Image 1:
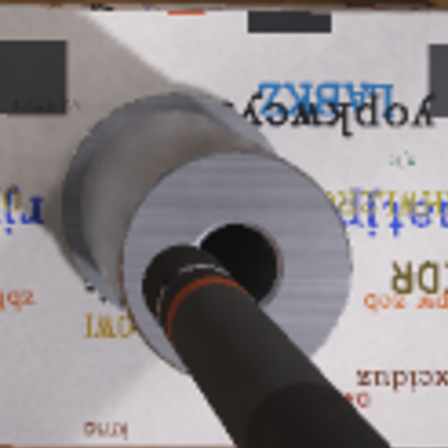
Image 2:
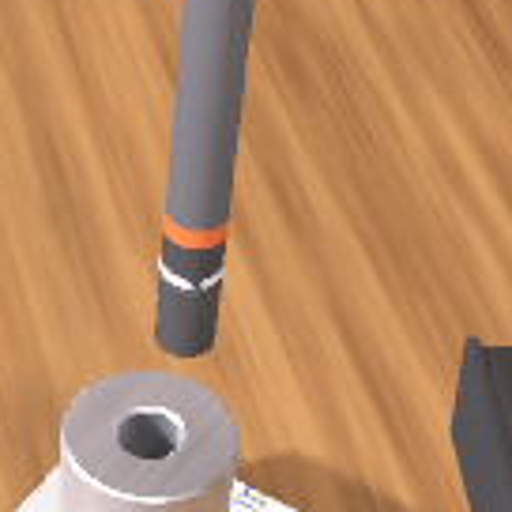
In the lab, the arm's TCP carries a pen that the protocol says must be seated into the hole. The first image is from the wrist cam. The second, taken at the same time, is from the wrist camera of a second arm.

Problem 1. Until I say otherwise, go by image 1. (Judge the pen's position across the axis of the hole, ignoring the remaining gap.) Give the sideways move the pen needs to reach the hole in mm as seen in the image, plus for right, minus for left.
+7 mm
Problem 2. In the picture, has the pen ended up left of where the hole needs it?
Yes
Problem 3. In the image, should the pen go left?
No
